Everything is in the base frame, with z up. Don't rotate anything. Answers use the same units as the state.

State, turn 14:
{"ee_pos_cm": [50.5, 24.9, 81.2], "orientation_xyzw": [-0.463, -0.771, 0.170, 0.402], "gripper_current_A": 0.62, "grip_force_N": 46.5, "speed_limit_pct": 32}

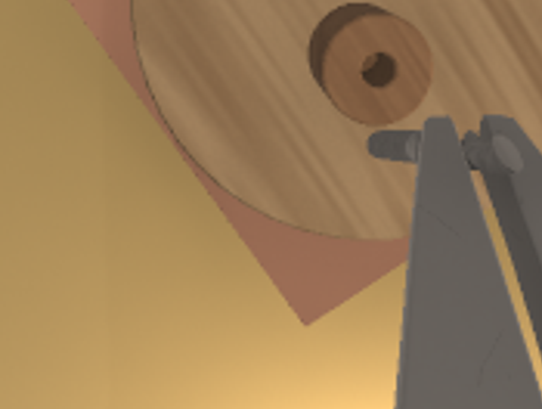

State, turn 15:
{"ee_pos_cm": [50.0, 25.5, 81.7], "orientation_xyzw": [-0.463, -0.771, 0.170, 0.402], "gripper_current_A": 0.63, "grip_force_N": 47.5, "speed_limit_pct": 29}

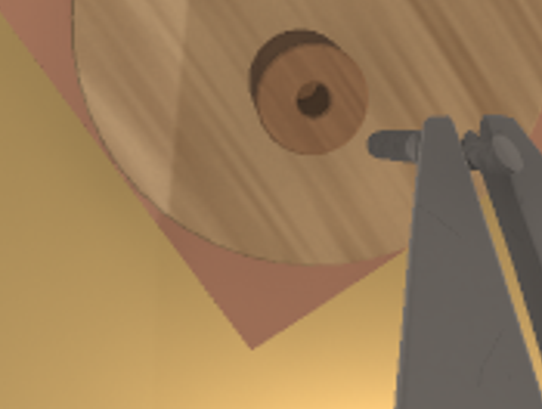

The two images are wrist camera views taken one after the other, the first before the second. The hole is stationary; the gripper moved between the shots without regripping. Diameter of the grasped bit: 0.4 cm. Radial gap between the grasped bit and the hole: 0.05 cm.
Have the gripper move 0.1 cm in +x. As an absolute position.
[50.1, 25.5, 81.7]
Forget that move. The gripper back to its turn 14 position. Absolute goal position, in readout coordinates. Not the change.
[50.5, 24.9, 81.2]
